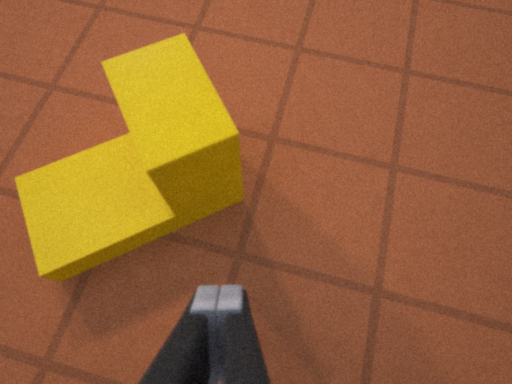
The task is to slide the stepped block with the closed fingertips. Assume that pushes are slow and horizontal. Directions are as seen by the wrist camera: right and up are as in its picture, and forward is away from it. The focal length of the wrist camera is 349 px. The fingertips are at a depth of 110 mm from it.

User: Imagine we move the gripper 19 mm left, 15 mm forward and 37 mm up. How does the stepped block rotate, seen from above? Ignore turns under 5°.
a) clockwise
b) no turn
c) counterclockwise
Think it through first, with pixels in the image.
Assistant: The push goes from [221, 319] to [172, 201].
In the image, it goes mostly up.
The center of mass is at [154, 162].
The push's line passes through the center of mass.
Pushing up, through the center of mass, slides it with almost no turn.
Answer: b

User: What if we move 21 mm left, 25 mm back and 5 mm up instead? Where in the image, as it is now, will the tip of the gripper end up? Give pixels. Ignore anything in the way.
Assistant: [125, 335]

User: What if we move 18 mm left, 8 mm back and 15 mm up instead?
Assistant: [157, 278]

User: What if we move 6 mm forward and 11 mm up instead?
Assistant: [223, 279]

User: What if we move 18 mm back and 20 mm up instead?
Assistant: [214, 268]
